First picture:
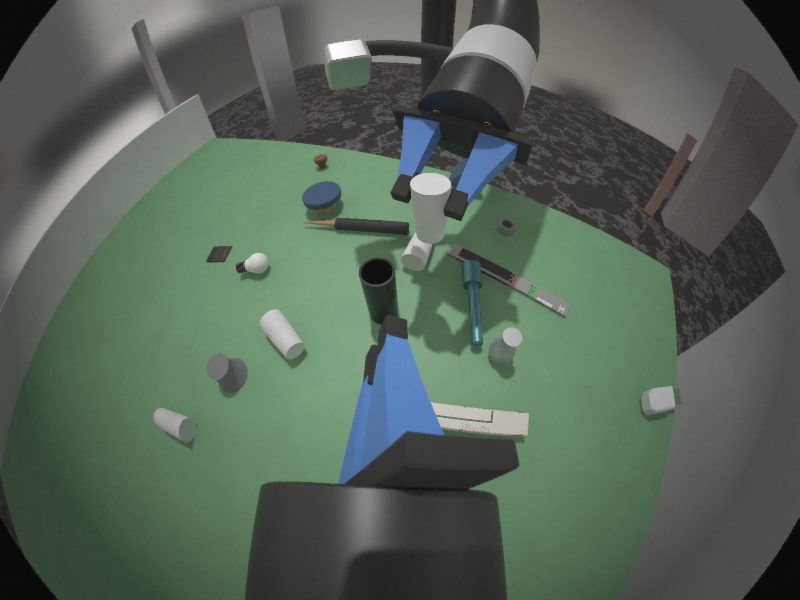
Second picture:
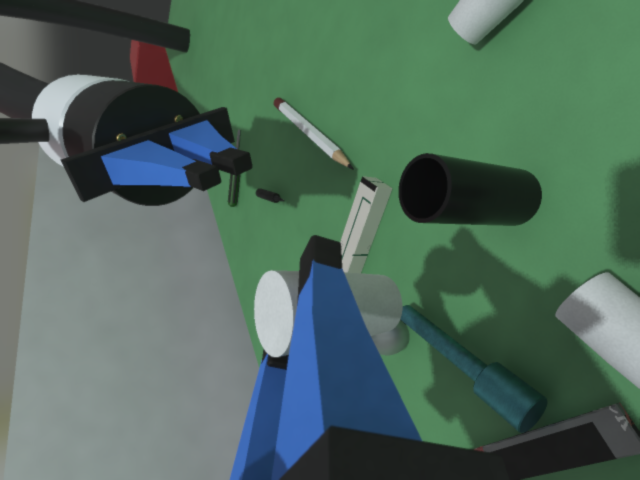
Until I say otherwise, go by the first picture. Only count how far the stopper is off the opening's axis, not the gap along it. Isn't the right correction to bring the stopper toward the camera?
Yes
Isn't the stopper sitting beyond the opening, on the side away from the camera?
Yes
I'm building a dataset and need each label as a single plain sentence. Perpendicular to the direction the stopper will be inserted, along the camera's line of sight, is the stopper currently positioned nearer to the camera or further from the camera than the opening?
It is positioned further from the camera.
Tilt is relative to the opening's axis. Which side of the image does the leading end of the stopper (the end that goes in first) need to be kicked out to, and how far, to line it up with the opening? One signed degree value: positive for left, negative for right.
2°
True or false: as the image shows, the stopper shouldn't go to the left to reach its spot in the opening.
False
